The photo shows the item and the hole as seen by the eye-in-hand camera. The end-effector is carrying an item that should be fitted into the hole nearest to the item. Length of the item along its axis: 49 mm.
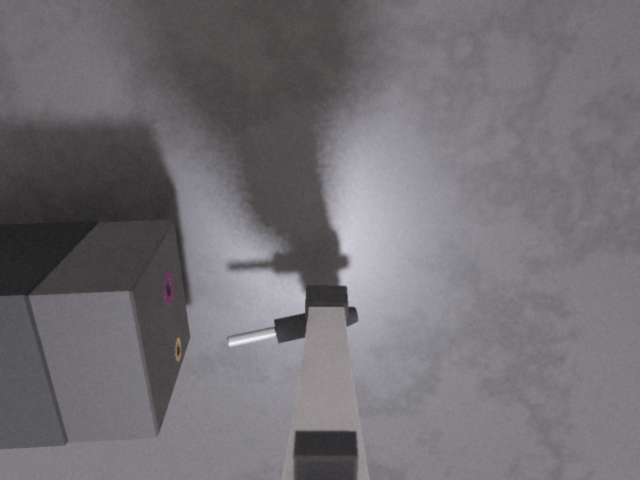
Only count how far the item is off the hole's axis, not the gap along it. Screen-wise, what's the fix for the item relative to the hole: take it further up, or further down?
Take it further down on the screen.
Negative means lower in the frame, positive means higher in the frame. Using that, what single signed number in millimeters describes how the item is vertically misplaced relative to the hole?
+2 mm
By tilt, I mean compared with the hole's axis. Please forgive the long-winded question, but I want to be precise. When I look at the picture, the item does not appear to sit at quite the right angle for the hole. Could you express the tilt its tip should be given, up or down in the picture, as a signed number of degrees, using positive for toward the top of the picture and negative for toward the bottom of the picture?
+9°
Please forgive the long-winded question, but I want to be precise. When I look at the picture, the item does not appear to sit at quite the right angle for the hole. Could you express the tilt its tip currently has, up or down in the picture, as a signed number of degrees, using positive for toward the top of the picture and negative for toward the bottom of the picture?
-9°
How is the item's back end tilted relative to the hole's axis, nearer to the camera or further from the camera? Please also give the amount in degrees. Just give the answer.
further, 6 degrees
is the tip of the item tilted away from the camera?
no
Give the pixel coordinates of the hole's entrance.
(178, 349)
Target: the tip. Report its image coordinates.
(227, 341)
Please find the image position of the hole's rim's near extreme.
(176, 349)
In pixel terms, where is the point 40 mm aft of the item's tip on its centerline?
(333, 319)
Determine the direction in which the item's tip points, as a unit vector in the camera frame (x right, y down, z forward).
[-0.97, 0.18, -0.18]
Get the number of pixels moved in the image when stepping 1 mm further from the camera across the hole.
0.7
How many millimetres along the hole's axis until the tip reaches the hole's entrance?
18 mm
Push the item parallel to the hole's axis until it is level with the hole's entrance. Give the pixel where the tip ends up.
(178, 344)
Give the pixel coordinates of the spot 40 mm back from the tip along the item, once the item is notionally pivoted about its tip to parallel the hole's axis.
(337, 336)
